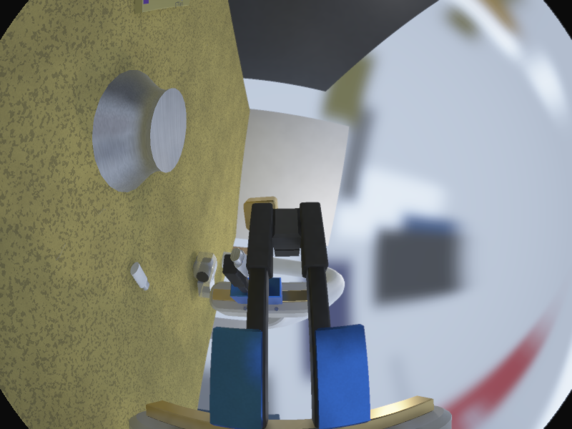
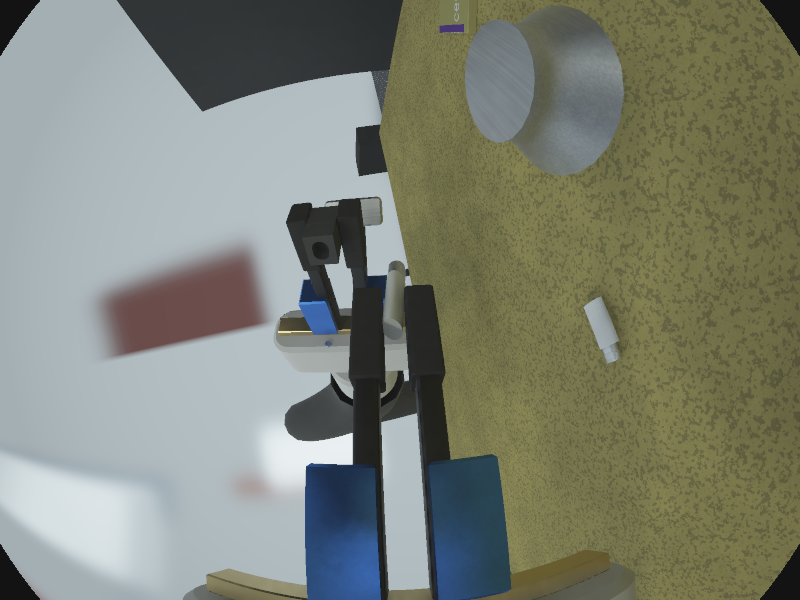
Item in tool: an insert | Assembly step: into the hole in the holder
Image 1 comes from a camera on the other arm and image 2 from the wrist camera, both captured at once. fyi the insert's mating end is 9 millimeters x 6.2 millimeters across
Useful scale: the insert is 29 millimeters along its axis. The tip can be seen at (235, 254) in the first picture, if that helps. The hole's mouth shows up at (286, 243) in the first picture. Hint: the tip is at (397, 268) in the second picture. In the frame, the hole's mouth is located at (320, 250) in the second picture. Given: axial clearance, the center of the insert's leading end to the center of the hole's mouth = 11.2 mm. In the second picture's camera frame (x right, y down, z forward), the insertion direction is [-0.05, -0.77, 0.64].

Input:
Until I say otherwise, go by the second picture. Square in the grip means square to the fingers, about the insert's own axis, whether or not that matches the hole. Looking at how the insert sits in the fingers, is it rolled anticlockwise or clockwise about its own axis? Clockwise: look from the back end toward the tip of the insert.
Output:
anticlockwise

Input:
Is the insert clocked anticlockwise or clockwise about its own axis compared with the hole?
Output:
anticlockwise

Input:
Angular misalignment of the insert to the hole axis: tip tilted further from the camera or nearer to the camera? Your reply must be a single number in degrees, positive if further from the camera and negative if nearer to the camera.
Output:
-1.0

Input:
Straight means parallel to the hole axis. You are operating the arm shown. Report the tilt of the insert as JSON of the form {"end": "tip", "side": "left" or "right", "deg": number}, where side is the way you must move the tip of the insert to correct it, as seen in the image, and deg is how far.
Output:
{"end": "tip", "side": "left", "deg": 5.6}

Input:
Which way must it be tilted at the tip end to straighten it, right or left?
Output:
left

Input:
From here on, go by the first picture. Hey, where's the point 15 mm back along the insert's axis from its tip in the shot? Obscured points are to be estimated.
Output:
(242, 262)

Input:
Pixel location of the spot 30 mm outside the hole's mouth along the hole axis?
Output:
(287, 261)

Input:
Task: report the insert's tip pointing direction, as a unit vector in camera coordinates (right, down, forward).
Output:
[-0.11, -0.54, -0.83]

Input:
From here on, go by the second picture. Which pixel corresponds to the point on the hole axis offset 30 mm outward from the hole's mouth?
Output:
(309, 306)

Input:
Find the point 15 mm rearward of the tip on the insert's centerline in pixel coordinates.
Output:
(394, 298)

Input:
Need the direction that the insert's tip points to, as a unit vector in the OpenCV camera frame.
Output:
[0.05, -0.77, 0.64]

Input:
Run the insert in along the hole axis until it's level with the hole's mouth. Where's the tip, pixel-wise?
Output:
(396, 250)

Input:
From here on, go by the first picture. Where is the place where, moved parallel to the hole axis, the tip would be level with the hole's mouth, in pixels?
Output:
(230, 246)
